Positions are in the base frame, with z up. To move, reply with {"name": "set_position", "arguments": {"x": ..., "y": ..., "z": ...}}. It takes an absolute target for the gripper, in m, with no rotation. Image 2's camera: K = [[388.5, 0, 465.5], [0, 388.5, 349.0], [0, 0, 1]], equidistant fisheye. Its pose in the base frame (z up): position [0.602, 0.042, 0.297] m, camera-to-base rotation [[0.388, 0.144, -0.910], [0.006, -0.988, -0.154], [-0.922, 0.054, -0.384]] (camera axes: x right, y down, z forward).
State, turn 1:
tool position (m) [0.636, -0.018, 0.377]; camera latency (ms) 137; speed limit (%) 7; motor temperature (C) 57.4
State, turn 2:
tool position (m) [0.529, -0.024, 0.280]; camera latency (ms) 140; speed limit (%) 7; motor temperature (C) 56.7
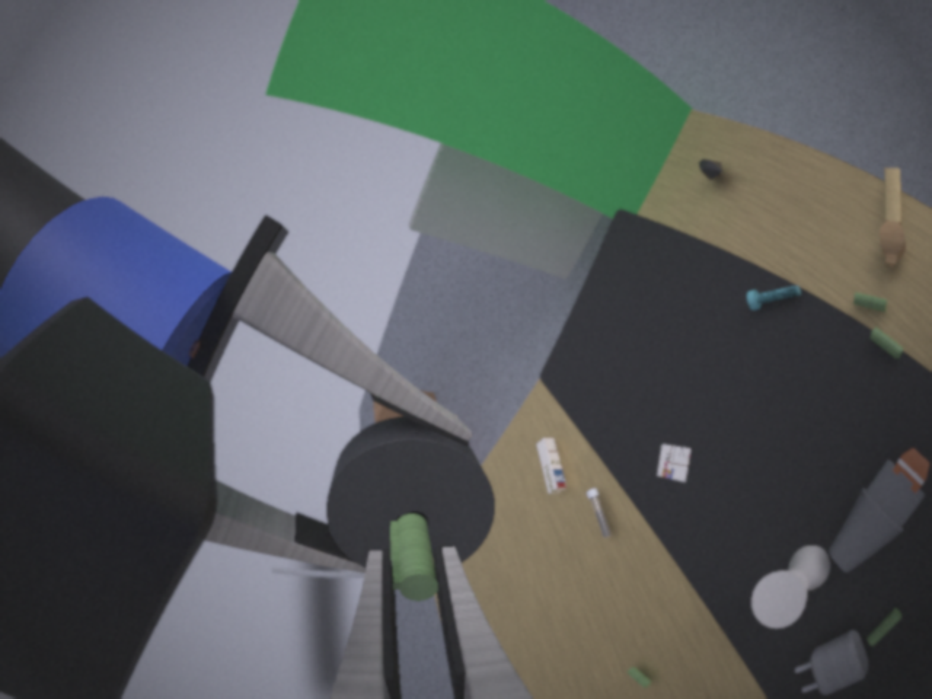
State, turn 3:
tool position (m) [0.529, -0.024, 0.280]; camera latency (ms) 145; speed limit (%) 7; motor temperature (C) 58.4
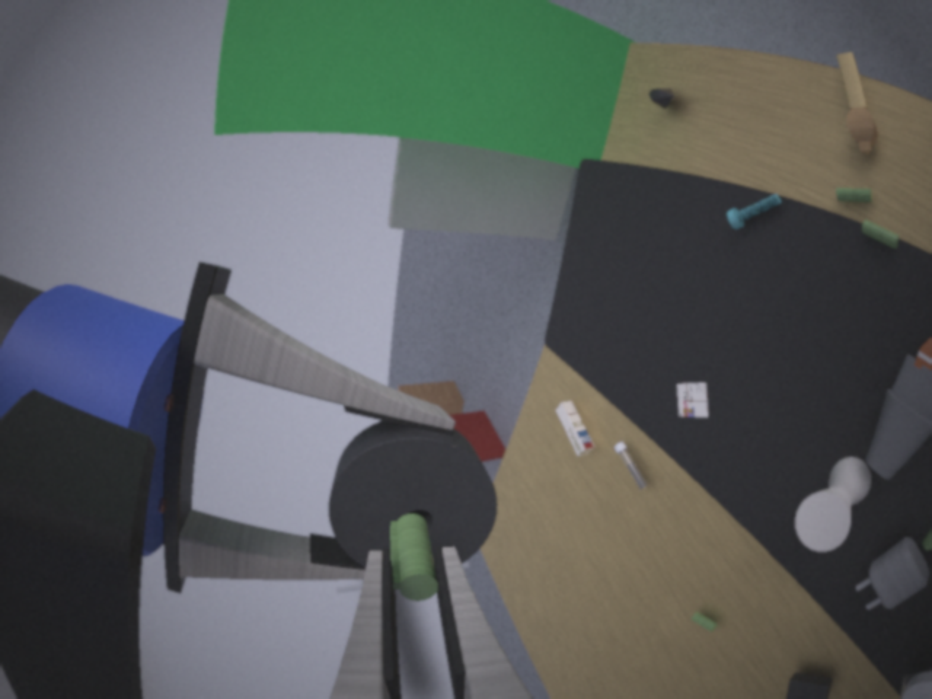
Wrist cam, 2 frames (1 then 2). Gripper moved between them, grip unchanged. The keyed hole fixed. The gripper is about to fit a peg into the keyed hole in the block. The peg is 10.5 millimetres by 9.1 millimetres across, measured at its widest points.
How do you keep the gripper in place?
{"name": "set_position", "arguments": {"x": 0.529, "y": -0.024, "z": 0.280}}
